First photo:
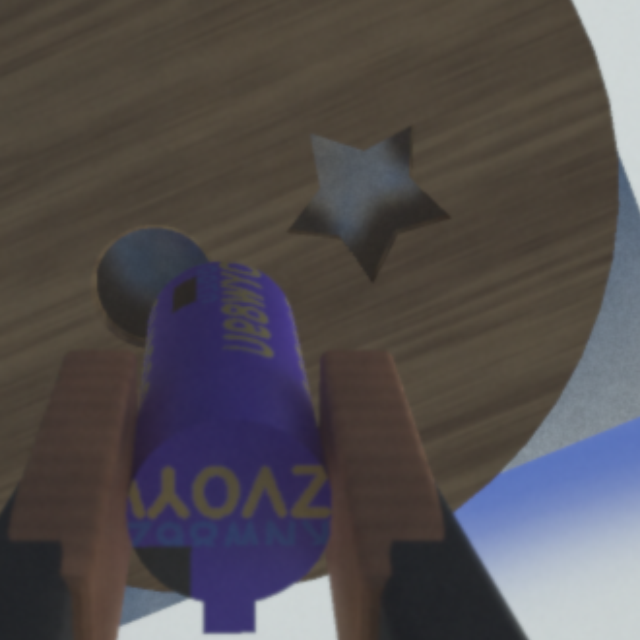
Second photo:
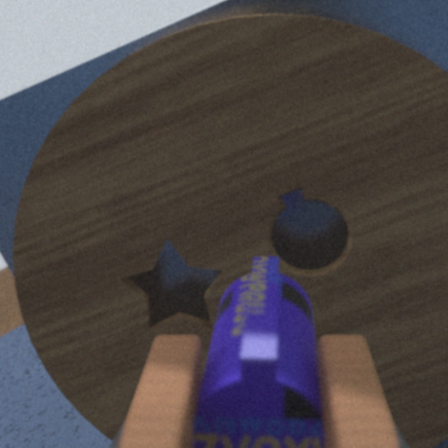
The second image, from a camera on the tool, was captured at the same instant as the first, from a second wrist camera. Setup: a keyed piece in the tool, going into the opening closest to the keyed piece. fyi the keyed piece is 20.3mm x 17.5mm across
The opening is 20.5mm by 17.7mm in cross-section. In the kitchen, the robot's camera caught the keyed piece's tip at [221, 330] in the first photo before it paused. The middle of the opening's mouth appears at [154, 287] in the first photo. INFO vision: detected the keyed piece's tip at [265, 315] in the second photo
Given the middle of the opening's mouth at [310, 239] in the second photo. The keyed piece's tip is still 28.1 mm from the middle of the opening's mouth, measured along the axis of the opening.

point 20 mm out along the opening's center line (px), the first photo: [145, 334]
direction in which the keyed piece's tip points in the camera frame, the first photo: [-0.03, -0.21, 0.98]
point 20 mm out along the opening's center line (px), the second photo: [315, 279]
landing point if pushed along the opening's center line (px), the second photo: [267, 252]
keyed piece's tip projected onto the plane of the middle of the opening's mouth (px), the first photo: [219, 264]
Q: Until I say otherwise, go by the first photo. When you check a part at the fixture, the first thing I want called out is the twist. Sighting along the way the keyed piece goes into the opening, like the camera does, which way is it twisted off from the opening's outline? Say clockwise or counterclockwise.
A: clockwise
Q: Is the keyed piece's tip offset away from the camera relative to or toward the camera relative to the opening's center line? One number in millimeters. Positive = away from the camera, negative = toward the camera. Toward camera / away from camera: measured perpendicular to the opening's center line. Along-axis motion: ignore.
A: -4.3
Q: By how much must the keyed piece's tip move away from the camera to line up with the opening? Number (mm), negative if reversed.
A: 4.3
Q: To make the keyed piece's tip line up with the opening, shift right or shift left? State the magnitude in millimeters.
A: 9.3 mm left
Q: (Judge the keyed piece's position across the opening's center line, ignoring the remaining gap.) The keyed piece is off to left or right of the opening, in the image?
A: Right
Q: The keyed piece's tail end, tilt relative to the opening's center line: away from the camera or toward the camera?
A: away
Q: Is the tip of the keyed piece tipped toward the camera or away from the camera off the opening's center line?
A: toward
